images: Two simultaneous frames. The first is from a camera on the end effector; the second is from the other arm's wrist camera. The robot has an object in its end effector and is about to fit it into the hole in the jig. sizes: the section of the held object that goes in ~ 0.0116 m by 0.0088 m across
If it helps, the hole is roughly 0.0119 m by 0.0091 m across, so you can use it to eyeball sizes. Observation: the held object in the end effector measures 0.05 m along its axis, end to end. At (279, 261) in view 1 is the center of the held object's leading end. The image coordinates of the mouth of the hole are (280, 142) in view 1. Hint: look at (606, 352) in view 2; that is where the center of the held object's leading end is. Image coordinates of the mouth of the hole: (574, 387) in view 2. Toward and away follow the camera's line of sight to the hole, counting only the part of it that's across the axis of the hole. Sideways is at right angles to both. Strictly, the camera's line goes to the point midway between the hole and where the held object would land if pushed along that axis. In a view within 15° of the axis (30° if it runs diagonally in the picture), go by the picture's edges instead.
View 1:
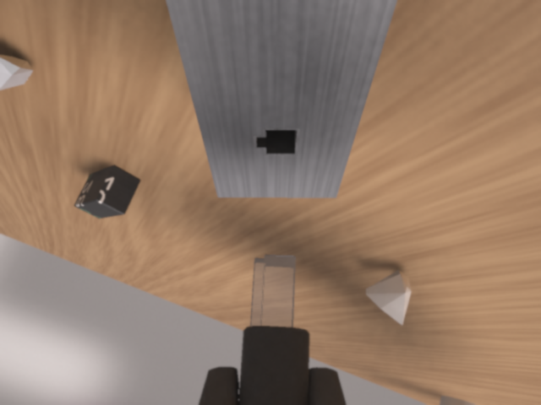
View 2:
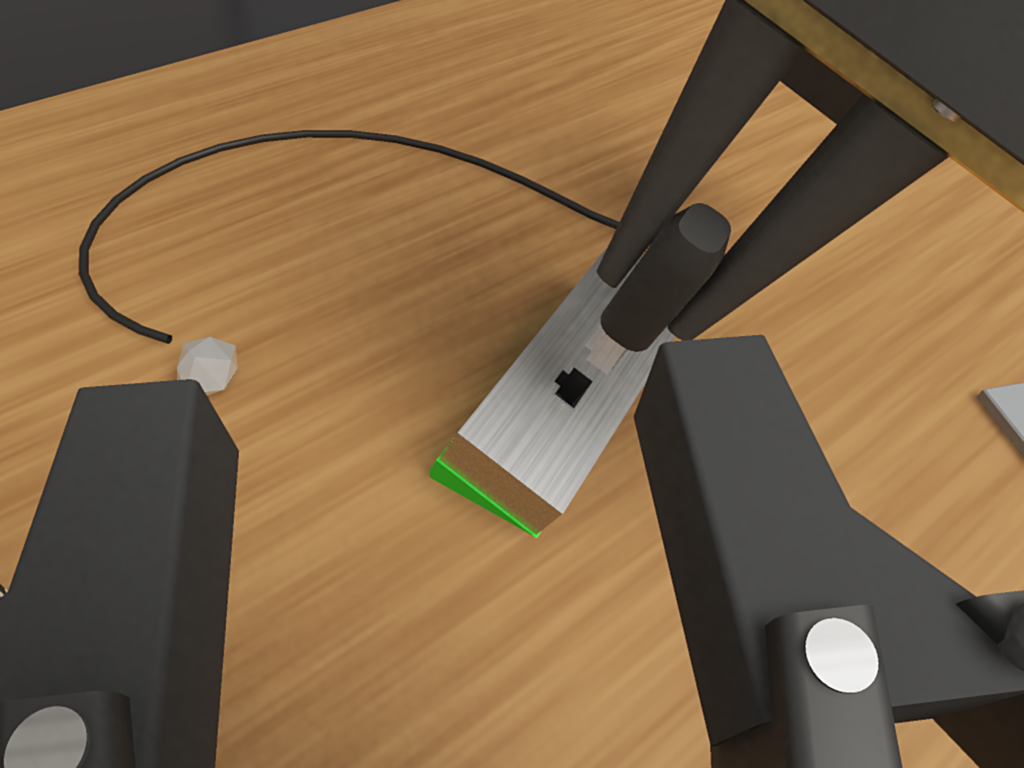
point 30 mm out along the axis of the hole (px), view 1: (280, 270)
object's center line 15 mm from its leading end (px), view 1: (276, 330)
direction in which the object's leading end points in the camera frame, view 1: [0.05, -0.94, 0.34]
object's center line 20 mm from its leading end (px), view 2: (640, 309)
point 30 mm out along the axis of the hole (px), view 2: (621, 334)
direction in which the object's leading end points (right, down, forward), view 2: [-0.29, 0.48, 0.83]
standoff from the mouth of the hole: 27 mm
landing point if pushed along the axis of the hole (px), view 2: (565, 399)
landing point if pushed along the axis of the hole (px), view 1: (279, 152)

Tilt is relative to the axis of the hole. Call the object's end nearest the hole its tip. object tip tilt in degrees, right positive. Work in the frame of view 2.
2

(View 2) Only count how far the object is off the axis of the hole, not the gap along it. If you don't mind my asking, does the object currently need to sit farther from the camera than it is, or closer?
farther
